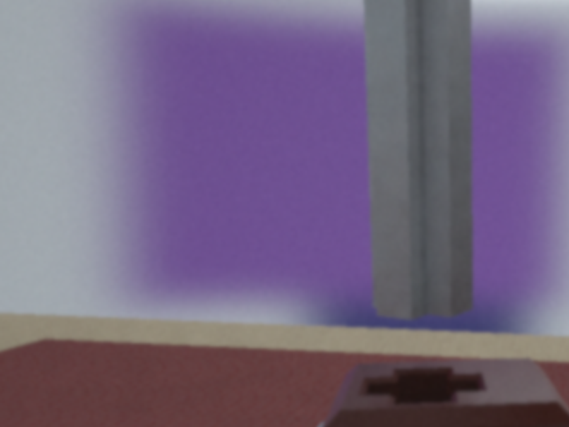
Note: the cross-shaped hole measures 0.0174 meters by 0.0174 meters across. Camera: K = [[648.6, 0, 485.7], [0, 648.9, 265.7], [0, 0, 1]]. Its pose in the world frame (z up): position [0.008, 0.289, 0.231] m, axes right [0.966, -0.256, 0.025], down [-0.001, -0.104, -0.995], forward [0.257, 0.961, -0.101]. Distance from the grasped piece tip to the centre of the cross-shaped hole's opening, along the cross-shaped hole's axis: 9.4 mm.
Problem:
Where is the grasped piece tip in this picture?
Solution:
(422, 308)
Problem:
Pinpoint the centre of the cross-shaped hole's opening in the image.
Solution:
(423, 383)
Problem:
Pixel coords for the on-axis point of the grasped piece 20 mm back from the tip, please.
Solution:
(420, 191)
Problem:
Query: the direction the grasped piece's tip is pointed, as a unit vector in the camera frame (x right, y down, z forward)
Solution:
[0.00, 0.99, 0.15]
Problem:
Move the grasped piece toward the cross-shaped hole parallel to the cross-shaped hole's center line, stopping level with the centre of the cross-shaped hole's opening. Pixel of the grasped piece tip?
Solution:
(423, 361)
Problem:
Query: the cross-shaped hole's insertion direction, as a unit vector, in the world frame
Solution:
[0.04, 0.00, -1.00]
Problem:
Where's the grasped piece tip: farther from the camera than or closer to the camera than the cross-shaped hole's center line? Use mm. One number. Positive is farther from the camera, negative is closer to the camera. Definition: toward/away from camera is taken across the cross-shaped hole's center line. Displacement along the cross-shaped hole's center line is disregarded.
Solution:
13.5
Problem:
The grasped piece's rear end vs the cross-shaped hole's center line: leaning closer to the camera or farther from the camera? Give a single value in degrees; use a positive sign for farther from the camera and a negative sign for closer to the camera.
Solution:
-3
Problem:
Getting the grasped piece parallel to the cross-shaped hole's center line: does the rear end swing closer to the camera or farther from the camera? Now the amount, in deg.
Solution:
3° farther
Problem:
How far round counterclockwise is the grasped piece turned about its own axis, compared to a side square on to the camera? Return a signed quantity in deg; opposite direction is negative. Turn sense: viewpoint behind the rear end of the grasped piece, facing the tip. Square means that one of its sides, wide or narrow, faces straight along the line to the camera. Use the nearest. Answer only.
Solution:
-35
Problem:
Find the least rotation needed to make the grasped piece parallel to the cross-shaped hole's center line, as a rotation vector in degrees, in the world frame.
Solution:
[-3, 0, 0]
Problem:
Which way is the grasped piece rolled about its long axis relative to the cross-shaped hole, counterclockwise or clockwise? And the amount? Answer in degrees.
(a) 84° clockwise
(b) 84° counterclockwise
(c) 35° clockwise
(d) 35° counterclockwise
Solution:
c
